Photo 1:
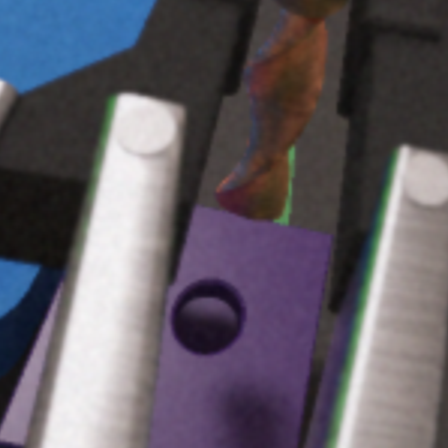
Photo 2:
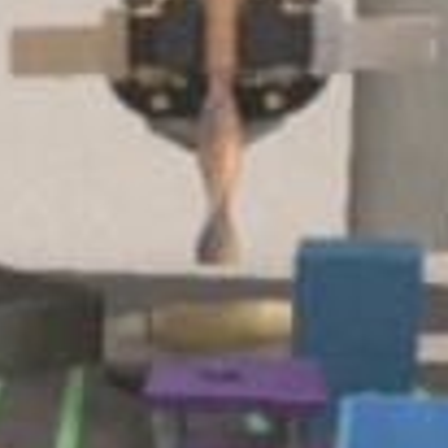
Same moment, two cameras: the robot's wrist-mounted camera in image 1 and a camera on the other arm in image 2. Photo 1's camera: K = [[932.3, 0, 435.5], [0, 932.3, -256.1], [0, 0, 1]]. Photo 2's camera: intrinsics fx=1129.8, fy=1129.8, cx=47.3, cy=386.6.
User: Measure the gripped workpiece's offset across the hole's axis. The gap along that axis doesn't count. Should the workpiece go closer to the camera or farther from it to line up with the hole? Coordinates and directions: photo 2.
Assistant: Farther

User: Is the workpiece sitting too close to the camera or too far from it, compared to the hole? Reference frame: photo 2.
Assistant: Too close

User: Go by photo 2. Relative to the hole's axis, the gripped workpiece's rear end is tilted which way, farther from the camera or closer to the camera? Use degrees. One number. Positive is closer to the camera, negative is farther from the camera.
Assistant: 0

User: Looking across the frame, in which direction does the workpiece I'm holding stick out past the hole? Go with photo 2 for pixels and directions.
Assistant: To the left.
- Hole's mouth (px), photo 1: [208, 315]
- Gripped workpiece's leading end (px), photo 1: [249, 203]
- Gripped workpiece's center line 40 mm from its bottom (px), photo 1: [299, 17]
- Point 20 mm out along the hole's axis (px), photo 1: [226, 245]
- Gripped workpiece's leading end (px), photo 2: [216, 263]
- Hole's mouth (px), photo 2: [221, 375]
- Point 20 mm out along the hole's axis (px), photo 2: [223, 296]
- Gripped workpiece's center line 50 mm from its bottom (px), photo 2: [220, 48]
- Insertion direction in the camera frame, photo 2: [0.01, 0.97, 0.25]
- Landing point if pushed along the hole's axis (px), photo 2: [213, 376]
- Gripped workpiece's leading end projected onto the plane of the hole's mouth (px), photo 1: [222, 305]
